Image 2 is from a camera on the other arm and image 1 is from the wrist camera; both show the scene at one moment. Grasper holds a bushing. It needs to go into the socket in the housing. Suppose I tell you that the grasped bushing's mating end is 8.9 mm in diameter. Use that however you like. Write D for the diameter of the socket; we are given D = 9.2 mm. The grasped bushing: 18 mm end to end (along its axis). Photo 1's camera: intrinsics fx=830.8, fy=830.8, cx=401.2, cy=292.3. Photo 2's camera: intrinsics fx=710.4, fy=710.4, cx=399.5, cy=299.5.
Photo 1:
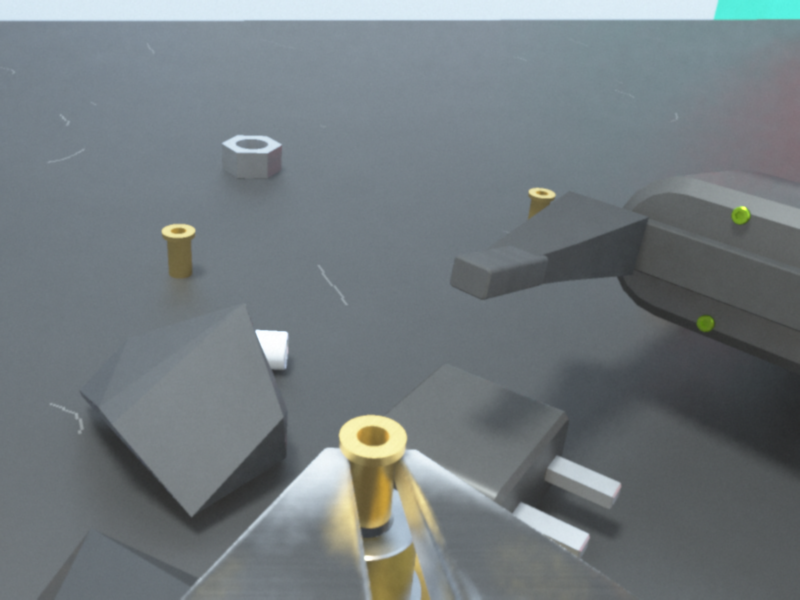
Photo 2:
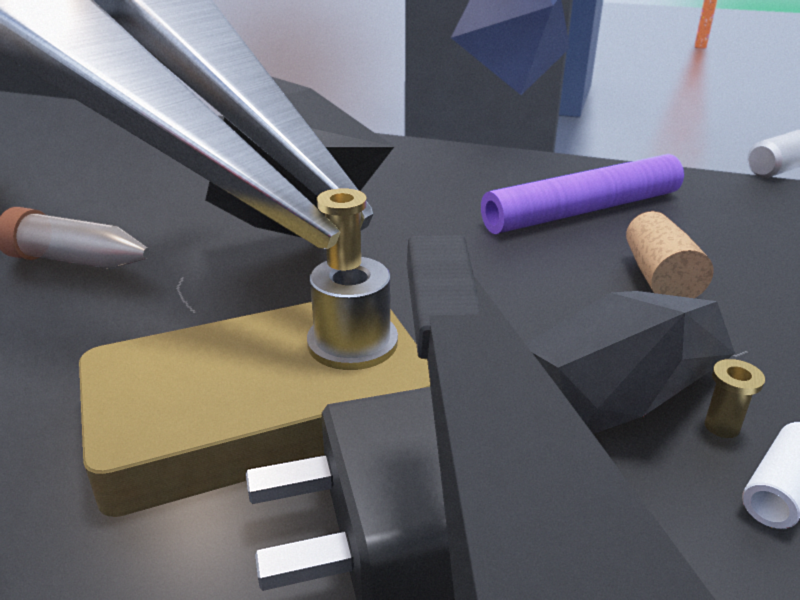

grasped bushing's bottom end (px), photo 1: [368, 510]
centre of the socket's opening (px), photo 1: [366, 517]
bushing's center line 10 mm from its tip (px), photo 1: [370, 469]
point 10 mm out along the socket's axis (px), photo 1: [369, 477]
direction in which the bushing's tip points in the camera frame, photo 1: [-0.07, 0.88, 0.47]
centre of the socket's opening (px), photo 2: [349, 274]
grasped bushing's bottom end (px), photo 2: [344, 261]
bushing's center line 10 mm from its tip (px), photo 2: [342, 226]
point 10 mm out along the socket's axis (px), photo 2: [348, 240]
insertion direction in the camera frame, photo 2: [0.00, 0.85, 0.53]
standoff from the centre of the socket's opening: 3 mm
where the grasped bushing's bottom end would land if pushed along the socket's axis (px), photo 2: [344, 272]
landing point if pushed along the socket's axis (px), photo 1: [367, 523]
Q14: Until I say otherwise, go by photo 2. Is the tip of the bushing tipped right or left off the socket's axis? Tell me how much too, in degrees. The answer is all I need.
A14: 0 degrees
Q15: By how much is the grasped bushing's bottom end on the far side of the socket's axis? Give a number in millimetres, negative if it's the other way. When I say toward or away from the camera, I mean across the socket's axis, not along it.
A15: 1
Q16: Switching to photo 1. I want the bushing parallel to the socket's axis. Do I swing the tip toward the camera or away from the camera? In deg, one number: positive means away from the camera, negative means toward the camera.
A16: 0
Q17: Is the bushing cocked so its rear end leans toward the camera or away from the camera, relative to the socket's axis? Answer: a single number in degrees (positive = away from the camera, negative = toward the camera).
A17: 0
